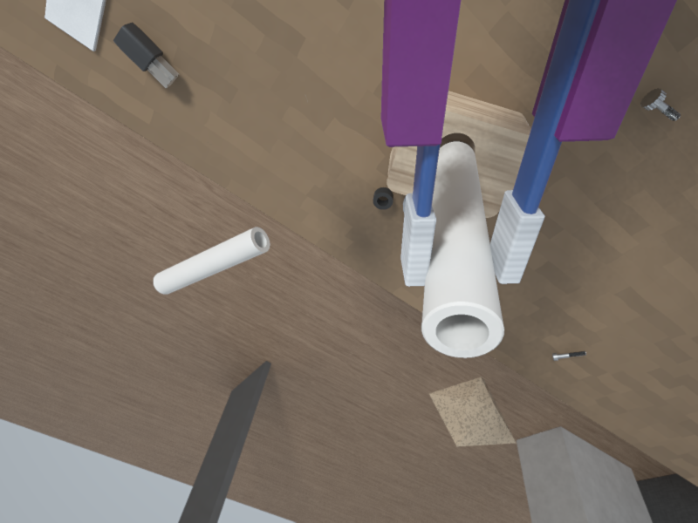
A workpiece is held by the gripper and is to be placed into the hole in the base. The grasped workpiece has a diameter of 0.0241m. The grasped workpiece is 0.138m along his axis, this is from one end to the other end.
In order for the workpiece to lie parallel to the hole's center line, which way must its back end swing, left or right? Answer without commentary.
Right
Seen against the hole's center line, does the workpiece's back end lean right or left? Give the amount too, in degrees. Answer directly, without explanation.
Left, 2°
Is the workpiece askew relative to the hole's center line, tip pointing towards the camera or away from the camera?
Away
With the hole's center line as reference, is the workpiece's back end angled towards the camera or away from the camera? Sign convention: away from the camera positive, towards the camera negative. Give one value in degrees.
-6
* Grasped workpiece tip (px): [454, 161]
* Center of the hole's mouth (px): [454, 152]
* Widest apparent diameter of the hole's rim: 42 px
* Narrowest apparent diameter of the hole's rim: 36 px
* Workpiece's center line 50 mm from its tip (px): [456, 200]
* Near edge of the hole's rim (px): [451, 133]
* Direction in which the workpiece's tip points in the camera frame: [0.20, -0.59, 0.78]
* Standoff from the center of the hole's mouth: 11.5 mm
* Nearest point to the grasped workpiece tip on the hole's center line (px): [455, 160]
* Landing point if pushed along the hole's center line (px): [453, 153]
